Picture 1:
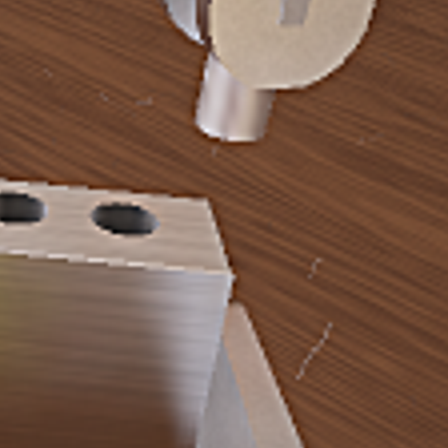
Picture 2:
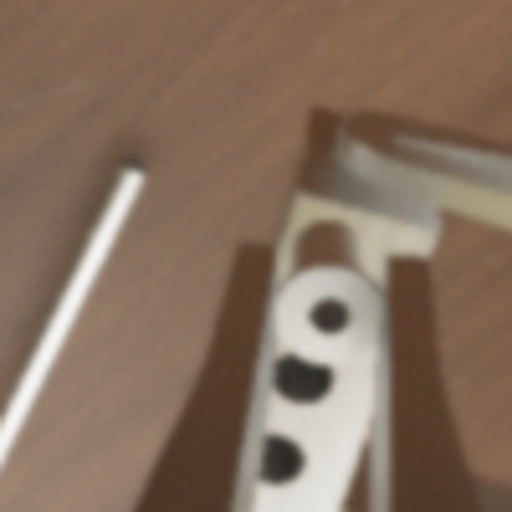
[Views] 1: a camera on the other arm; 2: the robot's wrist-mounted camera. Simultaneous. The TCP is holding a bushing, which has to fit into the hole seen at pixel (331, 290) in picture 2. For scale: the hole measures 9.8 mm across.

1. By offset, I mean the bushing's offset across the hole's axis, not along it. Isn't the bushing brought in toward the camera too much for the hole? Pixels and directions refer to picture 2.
Yes
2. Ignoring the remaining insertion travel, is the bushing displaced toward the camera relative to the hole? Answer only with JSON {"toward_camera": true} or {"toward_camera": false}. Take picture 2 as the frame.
{"toward_camera": true}
